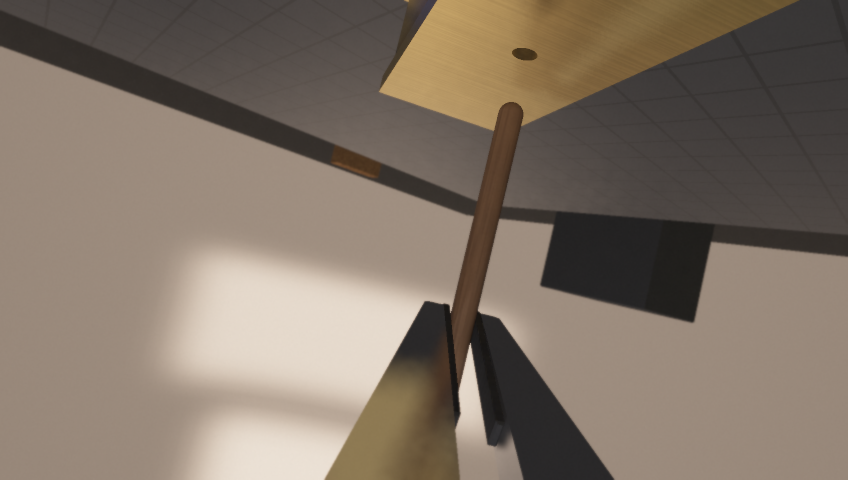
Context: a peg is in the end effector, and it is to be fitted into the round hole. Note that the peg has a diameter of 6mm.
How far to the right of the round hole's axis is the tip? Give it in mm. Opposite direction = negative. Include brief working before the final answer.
Tip at [513, 103], round hole at [524, 54]
Gap along the axis ≈ 12.2 mm
Pushed straight in, it lands at [525, 54]
Its miss has a component of 0.3 px to the right
Scale that way ≈ 4.2 px/mm
Offset = 0.3 / 4.2 = 0.1 mm
So: +0.1
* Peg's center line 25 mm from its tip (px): [489, 204]
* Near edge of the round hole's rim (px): [526, 48]
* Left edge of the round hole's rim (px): [511, 52]
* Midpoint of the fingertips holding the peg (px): [458, 315]
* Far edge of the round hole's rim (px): [523, 60]
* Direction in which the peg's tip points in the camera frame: [0.23, -0.97, 0.05]
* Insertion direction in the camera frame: [0.23, -0.97, 0.05]
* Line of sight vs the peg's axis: 69°
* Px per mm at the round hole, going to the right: 4.2
